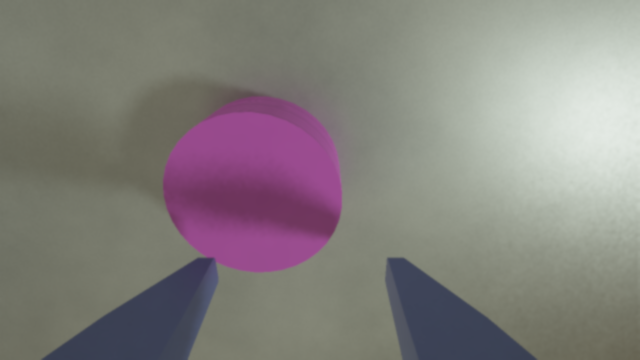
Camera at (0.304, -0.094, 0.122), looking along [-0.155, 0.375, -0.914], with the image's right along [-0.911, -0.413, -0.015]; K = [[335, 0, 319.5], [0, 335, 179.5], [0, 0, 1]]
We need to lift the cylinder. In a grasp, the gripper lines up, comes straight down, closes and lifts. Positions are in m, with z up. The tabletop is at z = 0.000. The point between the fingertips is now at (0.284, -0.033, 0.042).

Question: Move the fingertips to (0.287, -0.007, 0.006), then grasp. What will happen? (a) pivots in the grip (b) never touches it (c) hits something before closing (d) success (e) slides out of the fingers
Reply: b

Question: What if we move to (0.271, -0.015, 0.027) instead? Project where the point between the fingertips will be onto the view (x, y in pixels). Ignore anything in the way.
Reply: (316, 290)
